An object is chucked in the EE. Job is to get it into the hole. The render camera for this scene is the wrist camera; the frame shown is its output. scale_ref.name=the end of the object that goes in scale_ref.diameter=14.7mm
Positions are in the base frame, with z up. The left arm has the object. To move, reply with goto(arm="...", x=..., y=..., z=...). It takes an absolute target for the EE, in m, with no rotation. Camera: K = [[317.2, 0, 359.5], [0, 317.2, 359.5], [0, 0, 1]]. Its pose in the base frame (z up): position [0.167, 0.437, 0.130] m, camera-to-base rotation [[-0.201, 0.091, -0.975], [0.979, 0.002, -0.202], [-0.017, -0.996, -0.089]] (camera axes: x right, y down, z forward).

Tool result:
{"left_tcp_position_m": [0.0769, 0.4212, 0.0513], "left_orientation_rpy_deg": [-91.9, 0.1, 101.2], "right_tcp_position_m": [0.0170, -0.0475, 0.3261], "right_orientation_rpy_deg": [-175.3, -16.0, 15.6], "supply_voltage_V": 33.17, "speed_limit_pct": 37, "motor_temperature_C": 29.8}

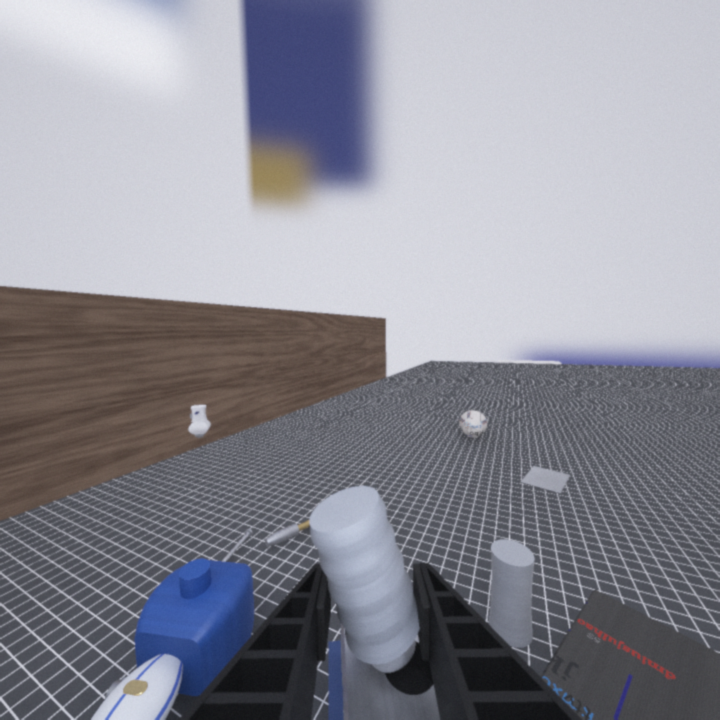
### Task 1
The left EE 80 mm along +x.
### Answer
goto(arm="left", x=0.1569, y=0.4212, z=0.0513)

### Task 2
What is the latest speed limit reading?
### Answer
37%
